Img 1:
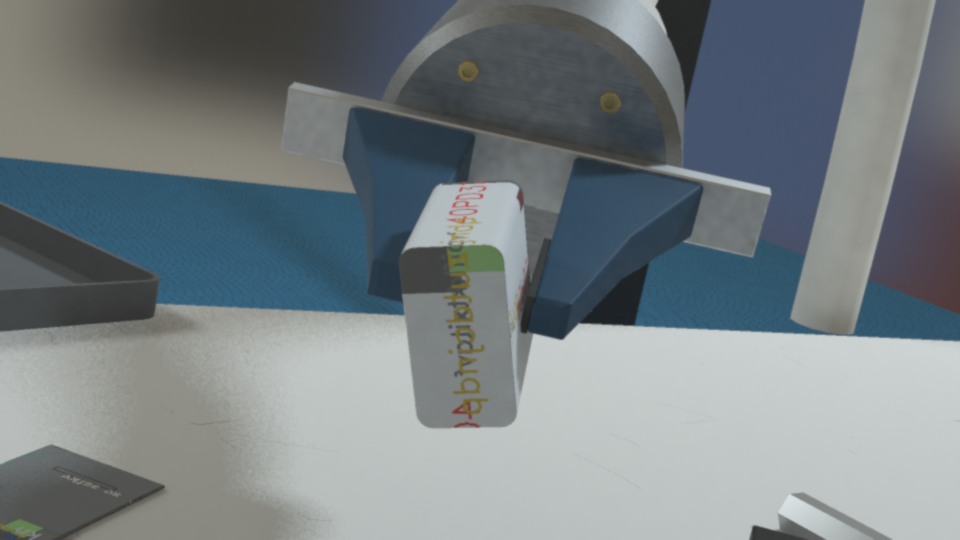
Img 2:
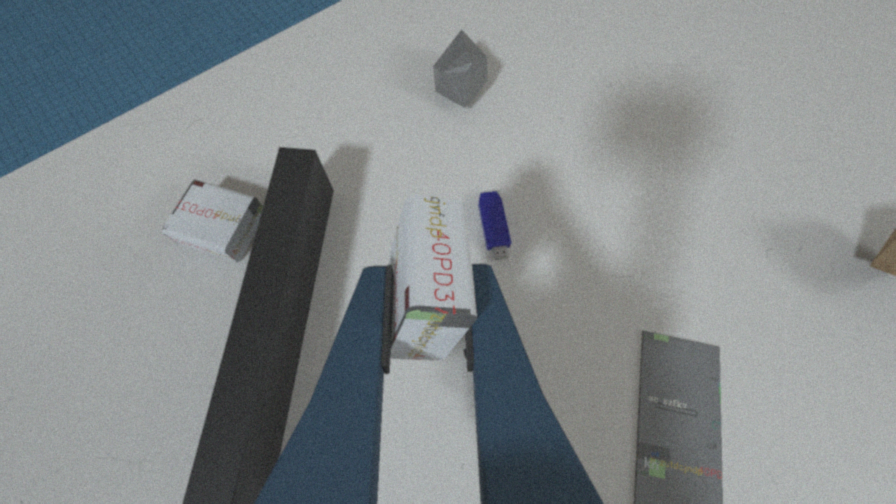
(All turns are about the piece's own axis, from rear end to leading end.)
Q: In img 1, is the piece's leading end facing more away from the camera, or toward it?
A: toward
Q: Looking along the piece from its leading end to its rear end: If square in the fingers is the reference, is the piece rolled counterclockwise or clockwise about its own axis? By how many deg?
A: 15° counterclockwise
